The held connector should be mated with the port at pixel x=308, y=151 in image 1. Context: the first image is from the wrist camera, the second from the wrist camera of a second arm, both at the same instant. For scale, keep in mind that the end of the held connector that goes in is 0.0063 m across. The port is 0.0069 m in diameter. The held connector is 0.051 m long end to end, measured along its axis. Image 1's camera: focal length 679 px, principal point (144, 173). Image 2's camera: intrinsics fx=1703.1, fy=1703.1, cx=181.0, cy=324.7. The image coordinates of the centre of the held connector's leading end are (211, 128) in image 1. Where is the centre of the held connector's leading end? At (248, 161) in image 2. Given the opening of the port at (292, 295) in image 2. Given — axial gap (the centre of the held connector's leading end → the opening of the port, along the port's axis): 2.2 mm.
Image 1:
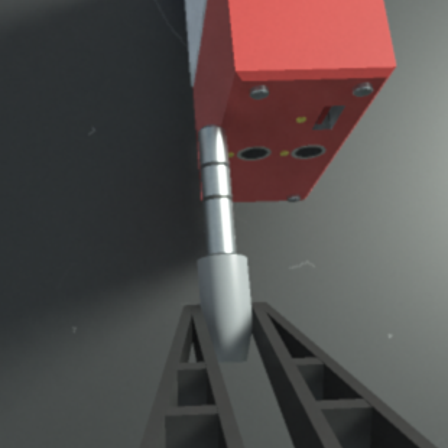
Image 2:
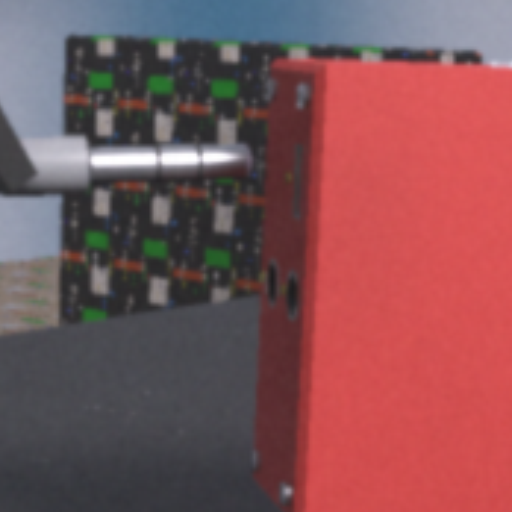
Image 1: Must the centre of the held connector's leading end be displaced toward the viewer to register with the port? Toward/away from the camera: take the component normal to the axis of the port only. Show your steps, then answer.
Image 1: tip at (211, 128), port at (308, 151)
Image 2: tip at (248, 161), port at (292, 295)
Let g be the gap along the axis, d the offset away from image 1's camera, and s the offset to the right in image 1
s ≈ -22.0 mm
In image 1 it looks -8.2 mm out along the axis: 0.92 g + 0.38 d + 0.03 s = -8.2
In image 2 it looks -24.2 mm across the axis (down is positive): 1.0 d - 0.06 s = -24.2
Solving: g = 2.3 mm, d = -25.5 mm
Answer: No
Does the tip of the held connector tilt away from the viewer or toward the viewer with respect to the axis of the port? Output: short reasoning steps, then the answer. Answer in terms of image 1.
Tip at (211, 128)
50 mm back along its center line: (229, 358)
If it were straight, that would be at (230, 356)
The difference has a component of 1.5 px away from the viewer
At about 0.71 px/mm, that's 1.5 / 0.71 = 2.1 mm
Its rear end leans asin(2.1 / 50) = 2° that way, so its tip points toward the viewer
Answer: Toward
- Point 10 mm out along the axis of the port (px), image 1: (313, 188)
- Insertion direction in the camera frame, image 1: [-0.04, -0.93, 0.37]
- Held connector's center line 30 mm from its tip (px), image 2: (84, 166)
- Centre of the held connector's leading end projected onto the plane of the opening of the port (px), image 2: (260, 162)
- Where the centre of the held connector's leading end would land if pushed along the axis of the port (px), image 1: (210, 119)
